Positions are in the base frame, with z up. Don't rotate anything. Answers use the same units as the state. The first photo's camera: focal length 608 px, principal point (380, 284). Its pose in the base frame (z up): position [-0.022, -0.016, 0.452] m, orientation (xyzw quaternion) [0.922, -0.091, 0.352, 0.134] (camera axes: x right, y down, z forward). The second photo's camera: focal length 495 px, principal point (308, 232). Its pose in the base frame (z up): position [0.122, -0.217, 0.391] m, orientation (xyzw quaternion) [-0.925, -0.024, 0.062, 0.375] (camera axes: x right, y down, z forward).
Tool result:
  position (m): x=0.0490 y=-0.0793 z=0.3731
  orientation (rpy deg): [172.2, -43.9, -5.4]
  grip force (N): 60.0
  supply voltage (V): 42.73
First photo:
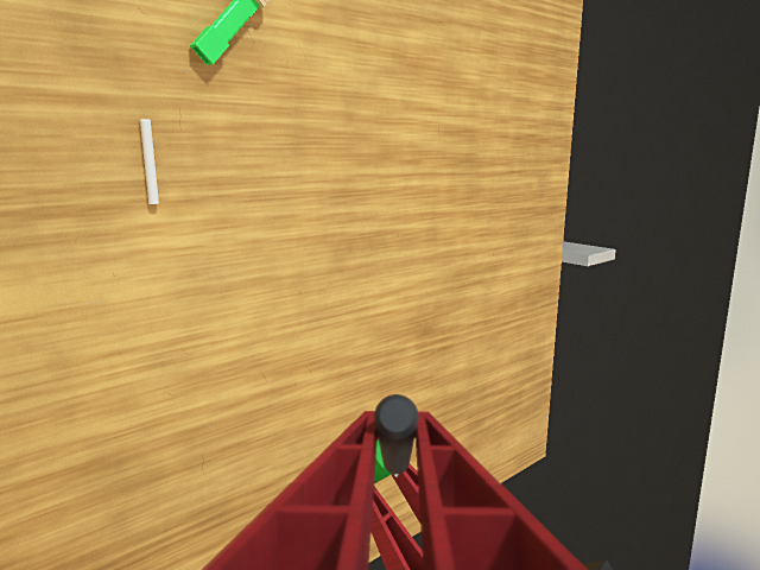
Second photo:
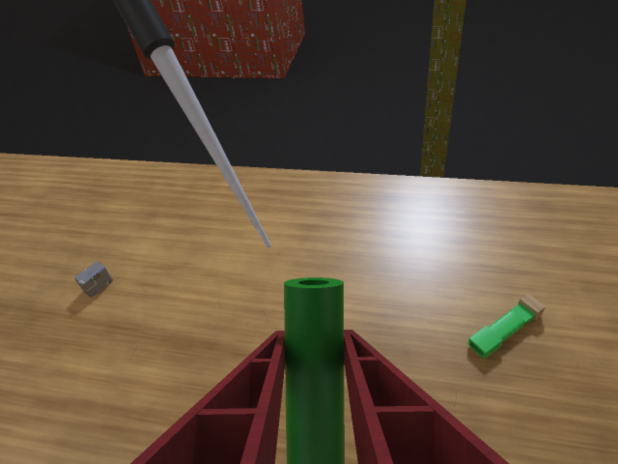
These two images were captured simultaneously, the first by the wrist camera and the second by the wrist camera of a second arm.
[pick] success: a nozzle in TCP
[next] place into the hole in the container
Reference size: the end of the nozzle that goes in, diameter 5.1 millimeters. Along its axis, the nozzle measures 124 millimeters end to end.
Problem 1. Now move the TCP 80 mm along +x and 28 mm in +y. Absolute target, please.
x=0.1290 y=-0.0513 z=0.3731
